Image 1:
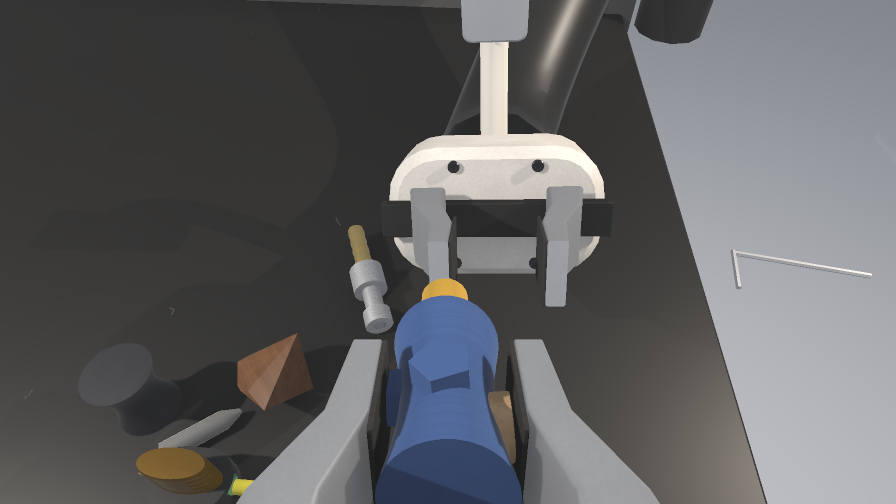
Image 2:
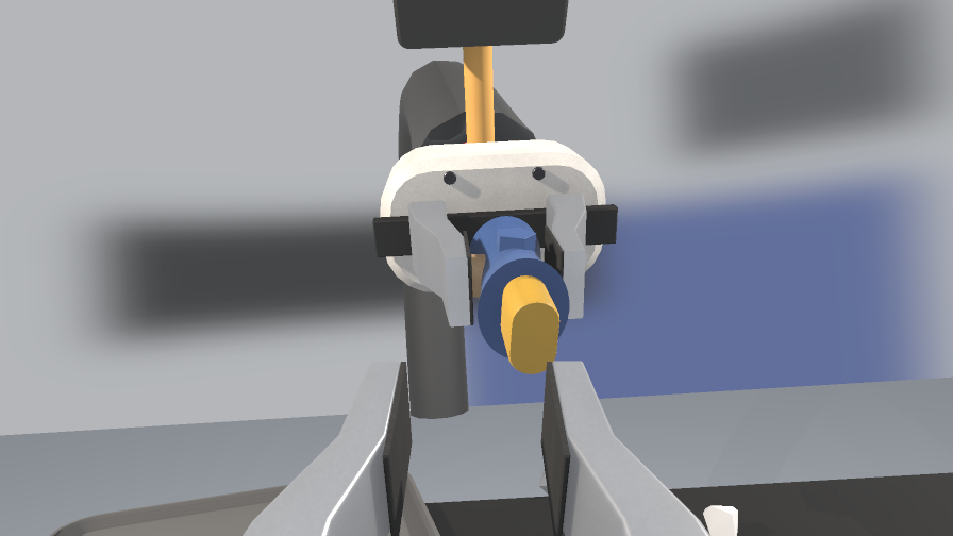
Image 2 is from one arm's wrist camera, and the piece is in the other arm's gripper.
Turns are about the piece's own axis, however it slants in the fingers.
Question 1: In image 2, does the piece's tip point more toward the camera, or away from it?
Toward

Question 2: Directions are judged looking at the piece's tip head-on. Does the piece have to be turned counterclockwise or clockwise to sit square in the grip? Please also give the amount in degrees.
Counterclockwise, 5°
